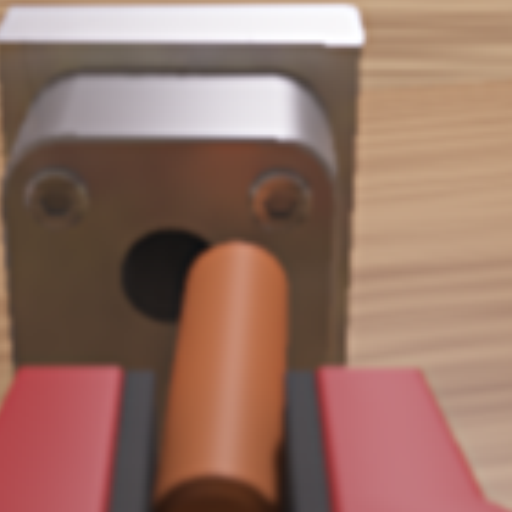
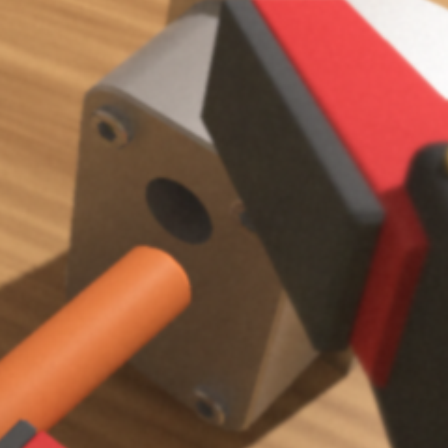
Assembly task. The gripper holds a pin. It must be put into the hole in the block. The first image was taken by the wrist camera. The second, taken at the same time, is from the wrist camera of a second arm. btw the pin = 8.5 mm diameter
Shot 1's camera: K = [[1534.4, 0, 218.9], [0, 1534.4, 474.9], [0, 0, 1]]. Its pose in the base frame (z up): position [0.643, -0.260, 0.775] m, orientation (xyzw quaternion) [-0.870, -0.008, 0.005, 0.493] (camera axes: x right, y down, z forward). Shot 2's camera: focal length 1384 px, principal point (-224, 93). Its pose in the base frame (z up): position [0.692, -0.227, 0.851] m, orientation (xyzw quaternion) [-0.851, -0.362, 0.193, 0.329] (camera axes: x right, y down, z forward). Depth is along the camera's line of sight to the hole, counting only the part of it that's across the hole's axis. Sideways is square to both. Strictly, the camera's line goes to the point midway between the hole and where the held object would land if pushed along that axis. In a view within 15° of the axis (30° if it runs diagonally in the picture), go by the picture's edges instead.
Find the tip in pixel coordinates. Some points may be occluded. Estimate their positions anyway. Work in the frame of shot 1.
(237, 286)
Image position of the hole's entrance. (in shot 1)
(172, 276)
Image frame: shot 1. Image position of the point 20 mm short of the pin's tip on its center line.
(227, 394)
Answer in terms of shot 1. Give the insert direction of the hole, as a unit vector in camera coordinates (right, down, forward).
[0.02, -0.51, 0.86]
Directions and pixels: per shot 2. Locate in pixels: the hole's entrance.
(178, 211)
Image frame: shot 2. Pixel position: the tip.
(164, 273)
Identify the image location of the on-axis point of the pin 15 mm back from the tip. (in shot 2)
(75, 350)
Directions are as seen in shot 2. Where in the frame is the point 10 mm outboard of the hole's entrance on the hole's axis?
(125, 258)
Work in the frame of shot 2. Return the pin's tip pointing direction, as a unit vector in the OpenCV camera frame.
[0.76, -0.50, 0.41]
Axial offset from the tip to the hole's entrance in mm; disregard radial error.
11.4 mm
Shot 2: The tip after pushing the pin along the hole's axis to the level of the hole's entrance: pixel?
(226, 216)
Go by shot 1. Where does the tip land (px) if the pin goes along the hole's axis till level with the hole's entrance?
(238, 235)
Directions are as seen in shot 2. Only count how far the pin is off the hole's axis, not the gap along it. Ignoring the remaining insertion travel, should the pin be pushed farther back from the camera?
Yes.
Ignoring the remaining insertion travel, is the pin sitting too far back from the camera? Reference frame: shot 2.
No.
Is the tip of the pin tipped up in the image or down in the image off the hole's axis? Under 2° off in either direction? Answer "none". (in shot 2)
none
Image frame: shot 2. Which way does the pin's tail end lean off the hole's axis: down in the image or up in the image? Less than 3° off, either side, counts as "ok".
ok
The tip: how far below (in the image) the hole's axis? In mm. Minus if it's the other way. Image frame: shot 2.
4.2
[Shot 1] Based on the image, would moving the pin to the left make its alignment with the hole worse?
No
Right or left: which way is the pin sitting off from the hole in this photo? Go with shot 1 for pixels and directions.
right
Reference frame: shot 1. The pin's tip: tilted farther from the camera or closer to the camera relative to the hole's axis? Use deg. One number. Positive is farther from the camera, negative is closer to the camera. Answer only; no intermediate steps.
0
